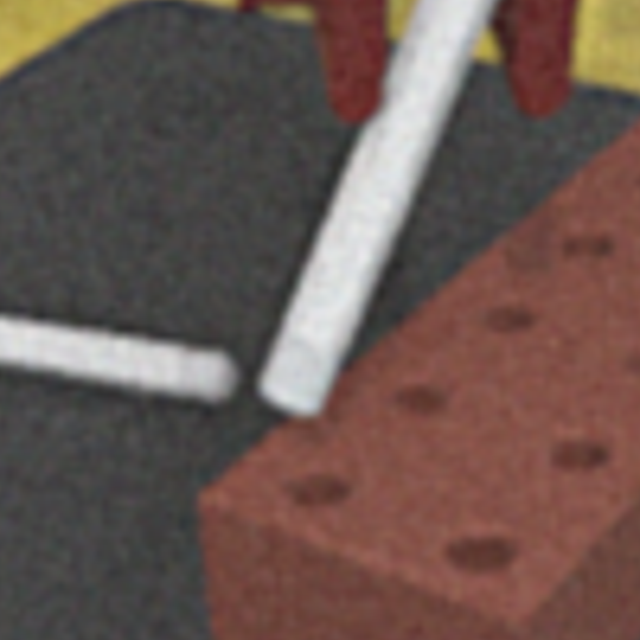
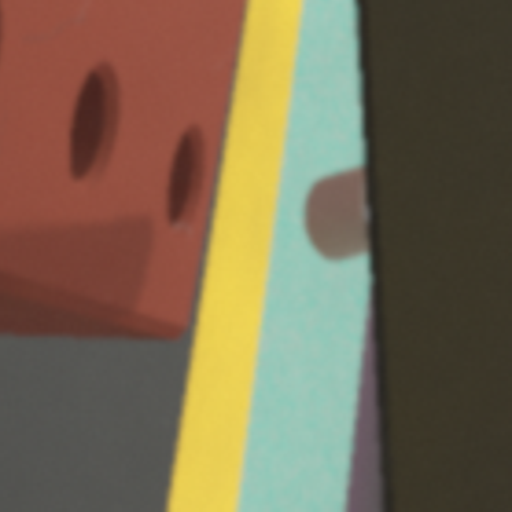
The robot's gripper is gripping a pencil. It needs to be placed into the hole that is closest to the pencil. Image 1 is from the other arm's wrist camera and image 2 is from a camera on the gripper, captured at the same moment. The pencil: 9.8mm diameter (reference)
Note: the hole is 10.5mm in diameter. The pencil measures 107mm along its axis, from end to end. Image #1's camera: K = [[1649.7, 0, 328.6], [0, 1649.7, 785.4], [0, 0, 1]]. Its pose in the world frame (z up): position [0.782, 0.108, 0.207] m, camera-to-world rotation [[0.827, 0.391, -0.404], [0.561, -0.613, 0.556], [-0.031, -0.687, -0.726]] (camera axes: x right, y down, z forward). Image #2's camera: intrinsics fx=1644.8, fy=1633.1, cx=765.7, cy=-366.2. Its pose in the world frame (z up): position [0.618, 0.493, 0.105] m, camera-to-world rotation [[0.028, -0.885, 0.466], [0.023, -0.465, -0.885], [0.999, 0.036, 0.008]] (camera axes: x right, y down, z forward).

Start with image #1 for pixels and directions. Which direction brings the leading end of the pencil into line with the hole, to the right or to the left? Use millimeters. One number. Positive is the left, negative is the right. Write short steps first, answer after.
Leading end at (286, 403), hole at (319, 485)
Gap along the axis ≈ 16.4 mm
Pushed straight in, it lands at (291, 487)
Its miss has a component of 27.4 px to the left
Scale that way ≈ 5.97 px/mm
Offset = 27.4 / 5.97 = 4.6 mm
So: -4.6
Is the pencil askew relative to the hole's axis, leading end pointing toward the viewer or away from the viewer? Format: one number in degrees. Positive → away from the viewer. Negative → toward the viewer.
-22
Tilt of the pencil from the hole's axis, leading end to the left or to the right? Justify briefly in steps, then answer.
Leading end at (286, 403)
50 mm back along its center line: (417, 93)
If it were straight, that would be at (269, 94)
The difference has a component of 152.9 px to the right
At about 6.96 px/mm, that's 152.9 / 6.96 = 22.0 mm
Its back end leans asin(22.0 / 50) = 26° that way, so its leading end points to the left
So: left
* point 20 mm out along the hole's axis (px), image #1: (314, 382)
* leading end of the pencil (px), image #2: (327, 219)
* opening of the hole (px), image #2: (186, 179)
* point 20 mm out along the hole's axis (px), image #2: (358, 184)
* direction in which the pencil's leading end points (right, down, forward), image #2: [-0.85, 0.35, 0.39]
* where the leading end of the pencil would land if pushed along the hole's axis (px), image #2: (187, 215)
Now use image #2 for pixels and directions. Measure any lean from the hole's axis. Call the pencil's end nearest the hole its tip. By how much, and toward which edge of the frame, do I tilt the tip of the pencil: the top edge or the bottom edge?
13° toward the top edge
